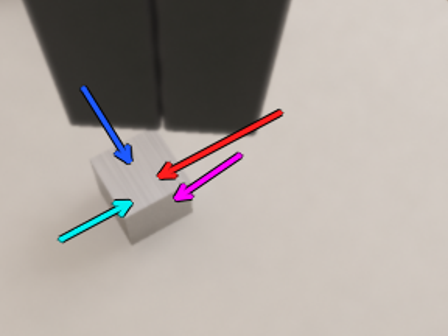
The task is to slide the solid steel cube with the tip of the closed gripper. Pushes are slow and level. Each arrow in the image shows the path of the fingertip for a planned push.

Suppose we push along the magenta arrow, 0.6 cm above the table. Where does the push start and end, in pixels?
From [239, 155] to [176, 198]

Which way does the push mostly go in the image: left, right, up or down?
left

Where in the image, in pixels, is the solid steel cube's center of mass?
[143, 186]

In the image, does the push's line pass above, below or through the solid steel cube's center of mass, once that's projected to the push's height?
Below it

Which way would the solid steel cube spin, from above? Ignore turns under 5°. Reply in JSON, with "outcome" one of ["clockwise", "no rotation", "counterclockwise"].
{"outcome": "clockwise"}
